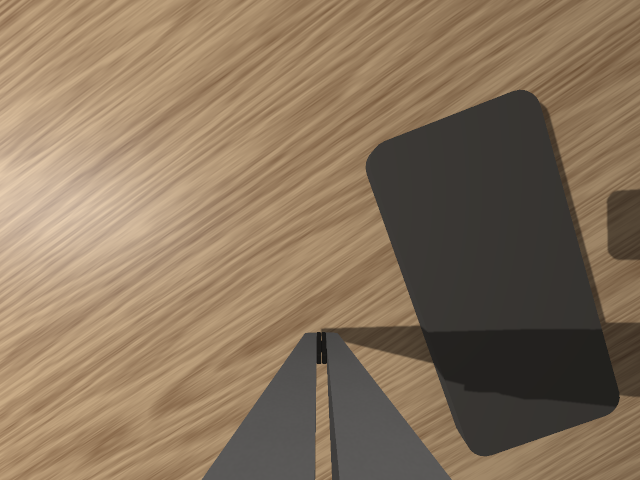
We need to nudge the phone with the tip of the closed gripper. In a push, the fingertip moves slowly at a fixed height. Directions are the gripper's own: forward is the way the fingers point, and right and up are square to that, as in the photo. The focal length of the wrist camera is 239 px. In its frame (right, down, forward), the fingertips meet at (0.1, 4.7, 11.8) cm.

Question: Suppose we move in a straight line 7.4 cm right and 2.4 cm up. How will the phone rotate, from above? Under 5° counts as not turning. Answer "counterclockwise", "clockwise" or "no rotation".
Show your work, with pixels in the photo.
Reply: The push goes from (321, 335) to (474, 288).
In the photo, it goes mostly right.
The center of mass is at (493, 284).
The push's line passes through the center of mass.
Pushing right, through the center of mass, slides it with almost no turn.
Answer: no rotation
